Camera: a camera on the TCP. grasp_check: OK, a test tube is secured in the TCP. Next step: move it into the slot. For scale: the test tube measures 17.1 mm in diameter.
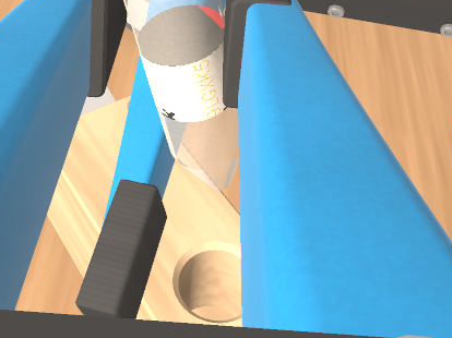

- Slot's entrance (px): x=217, y=280
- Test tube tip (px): x=220, y=182
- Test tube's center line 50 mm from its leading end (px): x=176, y=12
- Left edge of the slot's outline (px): x=178, y=275
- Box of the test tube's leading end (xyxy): [211, 175, 230, 190]
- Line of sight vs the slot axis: 33 deg
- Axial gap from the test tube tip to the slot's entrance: 29 mm
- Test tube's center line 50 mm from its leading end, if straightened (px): x=241, y=6
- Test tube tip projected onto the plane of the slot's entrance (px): x=211, y=260
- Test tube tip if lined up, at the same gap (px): x=227, y=202
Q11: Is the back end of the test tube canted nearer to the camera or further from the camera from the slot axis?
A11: Nearer
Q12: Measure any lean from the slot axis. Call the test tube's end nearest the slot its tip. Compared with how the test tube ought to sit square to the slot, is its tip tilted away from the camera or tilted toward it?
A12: Away from the camera
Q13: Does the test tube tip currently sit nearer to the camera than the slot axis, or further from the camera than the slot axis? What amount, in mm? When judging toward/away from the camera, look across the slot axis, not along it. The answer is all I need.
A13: Further, 5 mm
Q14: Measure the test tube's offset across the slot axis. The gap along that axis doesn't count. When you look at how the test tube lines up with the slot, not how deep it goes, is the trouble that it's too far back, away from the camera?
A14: Yes
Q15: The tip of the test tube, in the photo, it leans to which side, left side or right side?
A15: right
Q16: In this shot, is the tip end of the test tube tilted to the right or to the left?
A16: It's tilted to the right.
